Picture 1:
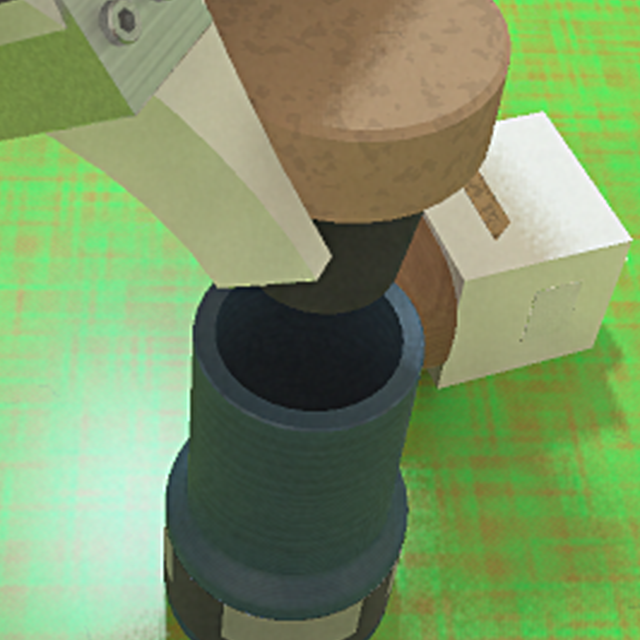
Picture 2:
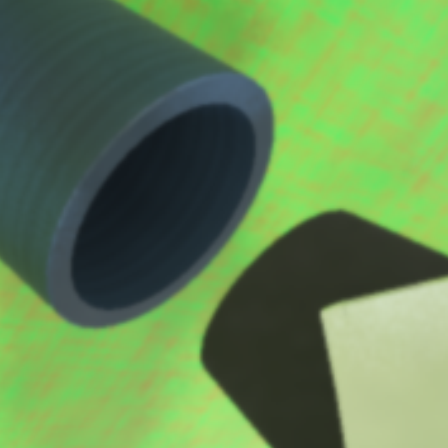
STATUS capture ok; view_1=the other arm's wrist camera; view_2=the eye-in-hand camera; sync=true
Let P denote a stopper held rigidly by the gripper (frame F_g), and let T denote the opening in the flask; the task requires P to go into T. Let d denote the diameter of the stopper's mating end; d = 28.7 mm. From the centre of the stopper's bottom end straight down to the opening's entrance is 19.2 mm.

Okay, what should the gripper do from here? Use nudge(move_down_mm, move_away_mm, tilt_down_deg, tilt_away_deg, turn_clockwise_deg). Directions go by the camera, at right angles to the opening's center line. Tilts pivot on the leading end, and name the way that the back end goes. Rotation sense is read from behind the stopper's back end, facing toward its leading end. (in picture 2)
nudge(0.2, 0.0, 0, 0, 0)
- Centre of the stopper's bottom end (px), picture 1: (322, 252)
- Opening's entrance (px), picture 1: (309, 333)
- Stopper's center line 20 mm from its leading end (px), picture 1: (334, 154)
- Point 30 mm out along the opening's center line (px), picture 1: (327, 200)
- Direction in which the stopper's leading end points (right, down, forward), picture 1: [-0.06, 0.69, 0.72]
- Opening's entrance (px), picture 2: (164, 214)
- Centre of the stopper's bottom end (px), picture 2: (279, 298)
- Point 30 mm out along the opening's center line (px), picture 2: (353, 356)
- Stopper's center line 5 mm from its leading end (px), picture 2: (313, 323)
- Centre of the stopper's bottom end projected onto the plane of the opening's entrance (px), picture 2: (165, 212)
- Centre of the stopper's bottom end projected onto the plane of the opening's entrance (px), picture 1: (311, 333)
